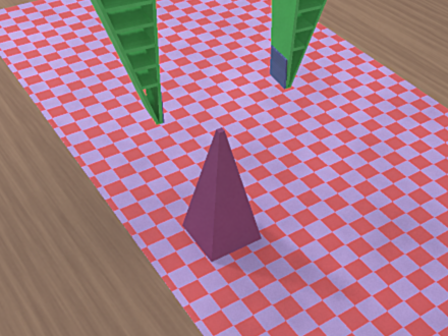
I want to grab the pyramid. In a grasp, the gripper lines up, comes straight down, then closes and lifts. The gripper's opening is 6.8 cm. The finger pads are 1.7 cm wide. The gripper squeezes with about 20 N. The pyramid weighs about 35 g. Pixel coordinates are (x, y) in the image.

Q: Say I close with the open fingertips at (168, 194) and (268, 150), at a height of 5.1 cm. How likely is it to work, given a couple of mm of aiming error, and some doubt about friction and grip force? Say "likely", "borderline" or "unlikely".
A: likely
